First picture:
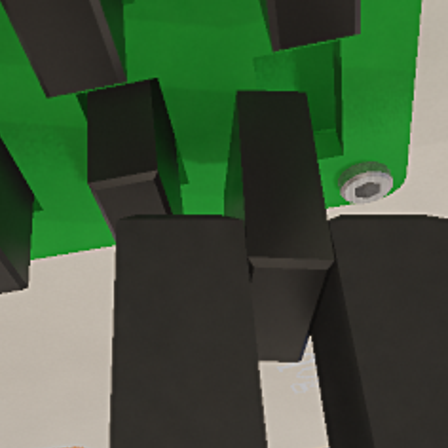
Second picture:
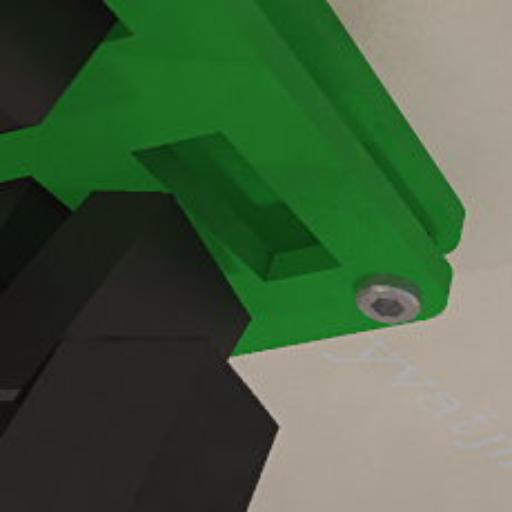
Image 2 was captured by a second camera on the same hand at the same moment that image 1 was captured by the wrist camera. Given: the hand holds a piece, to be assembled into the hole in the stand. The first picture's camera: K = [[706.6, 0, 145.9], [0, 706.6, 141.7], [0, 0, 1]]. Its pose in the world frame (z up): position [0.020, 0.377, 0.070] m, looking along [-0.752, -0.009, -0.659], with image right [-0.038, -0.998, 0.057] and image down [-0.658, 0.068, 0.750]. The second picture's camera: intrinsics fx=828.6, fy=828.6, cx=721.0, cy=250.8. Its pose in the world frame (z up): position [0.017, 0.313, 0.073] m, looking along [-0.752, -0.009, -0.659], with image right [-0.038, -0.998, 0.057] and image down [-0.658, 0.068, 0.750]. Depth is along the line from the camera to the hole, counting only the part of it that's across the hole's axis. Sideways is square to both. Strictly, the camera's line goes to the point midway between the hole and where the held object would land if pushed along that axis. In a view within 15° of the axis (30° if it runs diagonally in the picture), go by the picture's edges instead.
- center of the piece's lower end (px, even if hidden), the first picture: (261, 145)
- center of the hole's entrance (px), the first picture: (301, 110)
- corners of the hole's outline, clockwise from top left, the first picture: (252, 57), (340, 39), (343, 155), (269, 168)
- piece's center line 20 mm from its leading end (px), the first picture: (276, 301)
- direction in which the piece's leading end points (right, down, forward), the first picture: [0.05, -0.71, 0.70]
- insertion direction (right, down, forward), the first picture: [-0.06, -0.75, 0.66]
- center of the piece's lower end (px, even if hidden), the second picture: (181, 254)
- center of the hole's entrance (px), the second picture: (244, 214)
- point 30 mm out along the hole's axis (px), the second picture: (113, 507)
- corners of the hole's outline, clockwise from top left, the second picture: (129, 152), (221, 131), (343, 266), (264, 282)
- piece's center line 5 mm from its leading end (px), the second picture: (153, 294)
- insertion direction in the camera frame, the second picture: [-0.06, -0.75, 0.66]
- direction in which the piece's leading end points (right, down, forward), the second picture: [0.05, -0.71, 0.70]
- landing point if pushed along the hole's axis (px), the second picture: (196, 224)
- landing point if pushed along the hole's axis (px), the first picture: (255, 119)
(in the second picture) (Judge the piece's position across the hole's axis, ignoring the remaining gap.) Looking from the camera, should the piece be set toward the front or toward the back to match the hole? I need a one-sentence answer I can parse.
It should be set toward the front.
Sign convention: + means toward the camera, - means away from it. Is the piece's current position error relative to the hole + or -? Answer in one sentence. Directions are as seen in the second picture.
The error is -.
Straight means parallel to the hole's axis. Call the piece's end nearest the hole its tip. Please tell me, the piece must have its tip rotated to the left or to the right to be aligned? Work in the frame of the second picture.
To the left.
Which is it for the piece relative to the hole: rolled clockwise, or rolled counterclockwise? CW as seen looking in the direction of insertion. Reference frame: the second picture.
clockwise
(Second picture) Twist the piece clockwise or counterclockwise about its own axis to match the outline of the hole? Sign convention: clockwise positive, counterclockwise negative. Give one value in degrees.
-13
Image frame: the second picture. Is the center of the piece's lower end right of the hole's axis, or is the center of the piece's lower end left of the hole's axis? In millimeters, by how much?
left, 3 mm
